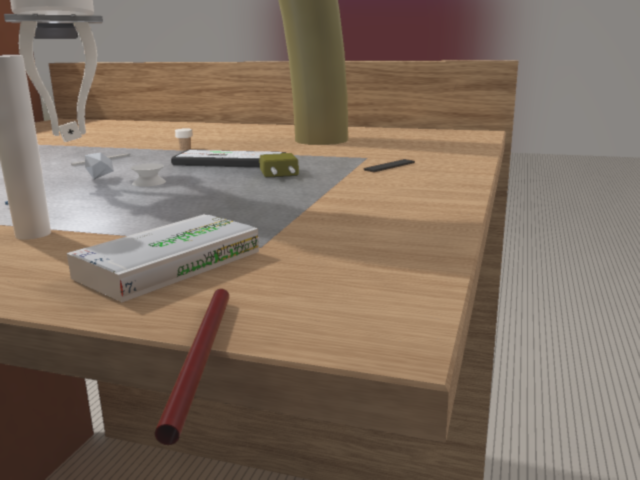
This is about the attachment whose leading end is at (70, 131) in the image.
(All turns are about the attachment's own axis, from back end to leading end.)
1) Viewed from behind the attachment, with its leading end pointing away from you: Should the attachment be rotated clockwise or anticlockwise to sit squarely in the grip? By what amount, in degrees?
Anticlockwise, 15 degrees
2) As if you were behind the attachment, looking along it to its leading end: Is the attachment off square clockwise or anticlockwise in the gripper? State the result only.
Clockwise
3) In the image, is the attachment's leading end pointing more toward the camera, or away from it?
Toward
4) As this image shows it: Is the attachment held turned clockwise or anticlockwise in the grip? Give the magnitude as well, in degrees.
Anticlockwise, 15 degrees
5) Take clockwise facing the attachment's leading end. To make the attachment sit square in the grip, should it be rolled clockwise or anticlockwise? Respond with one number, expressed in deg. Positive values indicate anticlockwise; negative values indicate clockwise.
-15
